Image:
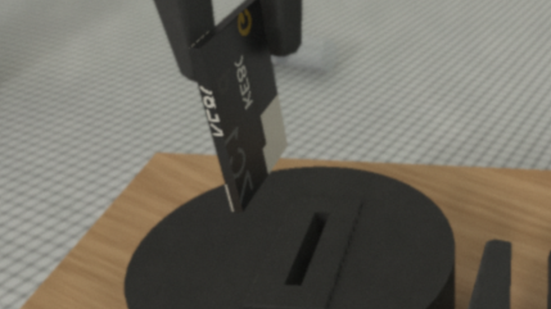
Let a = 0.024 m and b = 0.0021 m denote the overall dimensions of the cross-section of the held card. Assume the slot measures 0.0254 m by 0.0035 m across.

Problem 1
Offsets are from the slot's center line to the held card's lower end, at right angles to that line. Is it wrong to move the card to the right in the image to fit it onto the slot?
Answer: No
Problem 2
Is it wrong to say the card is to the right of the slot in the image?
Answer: Yes
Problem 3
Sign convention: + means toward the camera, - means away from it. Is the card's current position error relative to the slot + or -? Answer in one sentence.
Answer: The error is -.
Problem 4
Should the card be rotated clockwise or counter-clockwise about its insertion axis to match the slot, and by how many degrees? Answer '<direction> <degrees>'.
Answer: counter-clockwise 4
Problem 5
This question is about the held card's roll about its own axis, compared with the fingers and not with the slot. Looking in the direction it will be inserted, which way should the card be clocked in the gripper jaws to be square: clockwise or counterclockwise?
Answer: Clockwise
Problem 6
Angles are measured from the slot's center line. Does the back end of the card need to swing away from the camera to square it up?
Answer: Yes
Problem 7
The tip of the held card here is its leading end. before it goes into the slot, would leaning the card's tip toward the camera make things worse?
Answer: no
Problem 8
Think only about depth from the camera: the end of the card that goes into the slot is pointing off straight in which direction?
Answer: Away from the camera
